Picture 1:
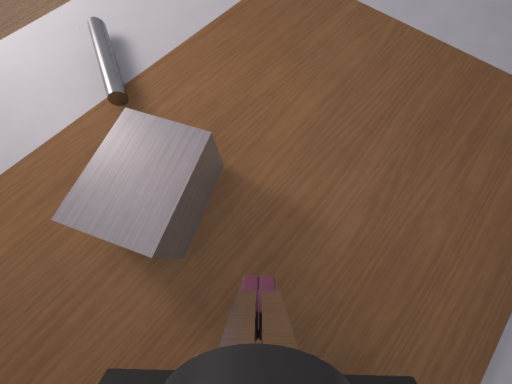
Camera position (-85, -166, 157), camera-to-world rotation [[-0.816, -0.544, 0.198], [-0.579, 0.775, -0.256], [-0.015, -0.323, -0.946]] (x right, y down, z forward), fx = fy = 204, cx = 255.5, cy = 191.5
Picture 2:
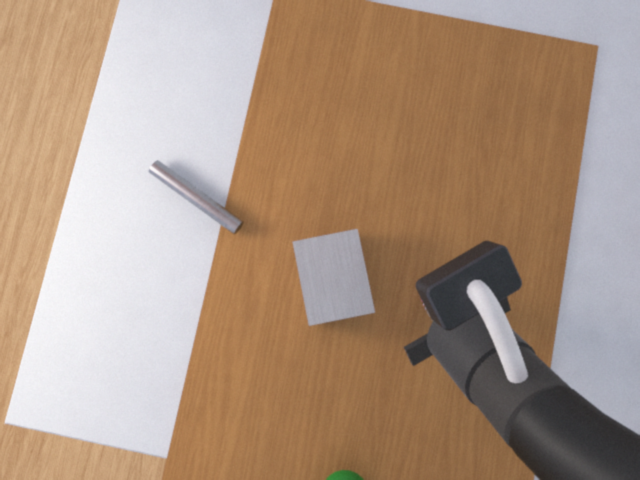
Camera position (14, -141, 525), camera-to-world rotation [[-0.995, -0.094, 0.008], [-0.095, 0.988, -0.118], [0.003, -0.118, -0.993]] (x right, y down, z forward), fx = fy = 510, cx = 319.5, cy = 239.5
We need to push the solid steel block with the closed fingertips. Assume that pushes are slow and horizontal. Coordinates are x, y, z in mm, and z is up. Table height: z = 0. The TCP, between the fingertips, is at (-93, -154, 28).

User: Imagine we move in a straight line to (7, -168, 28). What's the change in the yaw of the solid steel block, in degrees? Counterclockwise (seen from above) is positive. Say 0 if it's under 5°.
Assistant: 0
